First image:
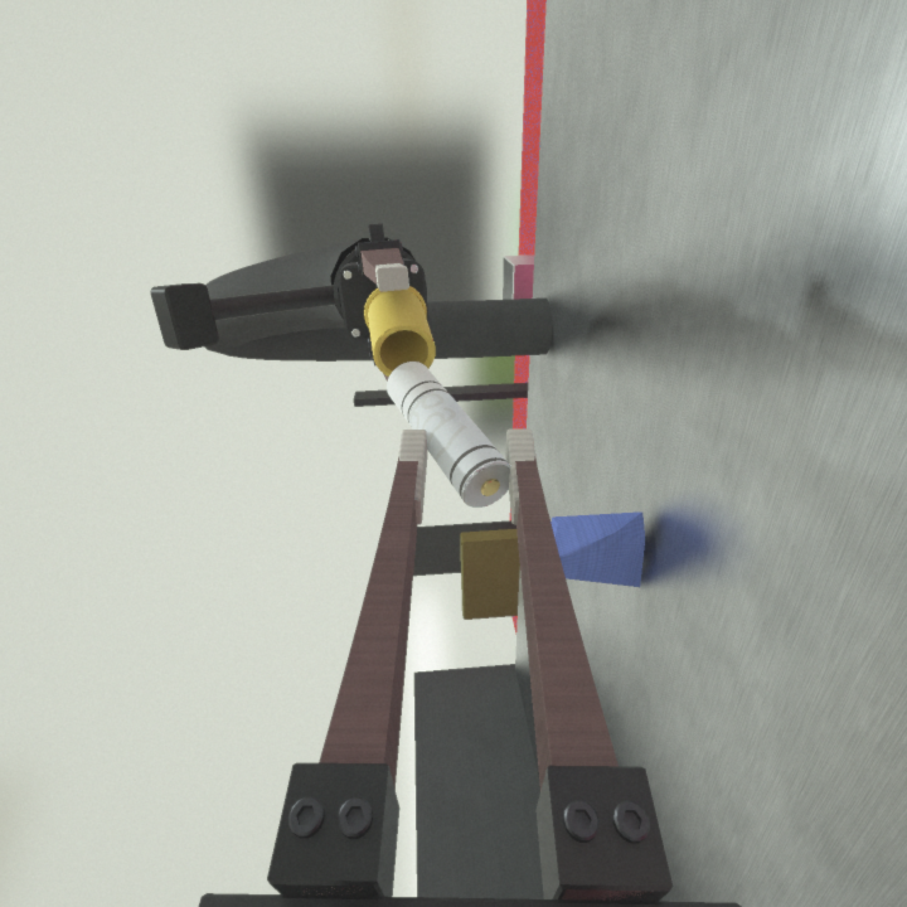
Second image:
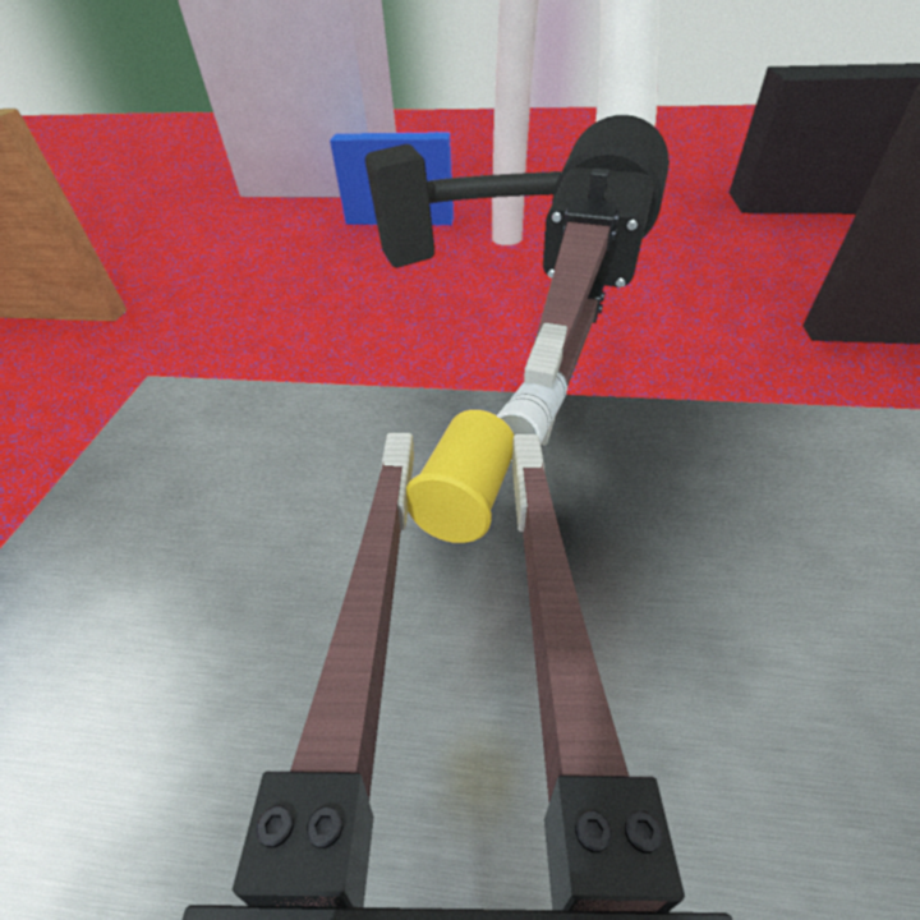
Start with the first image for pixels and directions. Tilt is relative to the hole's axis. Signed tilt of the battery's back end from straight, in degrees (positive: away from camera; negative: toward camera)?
+2.1°
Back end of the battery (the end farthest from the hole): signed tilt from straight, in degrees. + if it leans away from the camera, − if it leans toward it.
2.1°
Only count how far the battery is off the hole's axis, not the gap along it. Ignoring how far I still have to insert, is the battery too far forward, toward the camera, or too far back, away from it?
It's too far back.
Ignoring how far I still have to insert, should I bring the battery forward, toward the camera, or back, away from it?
I should bring it forward.
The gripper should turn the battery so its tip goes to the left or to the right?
So the tip goes to the right.
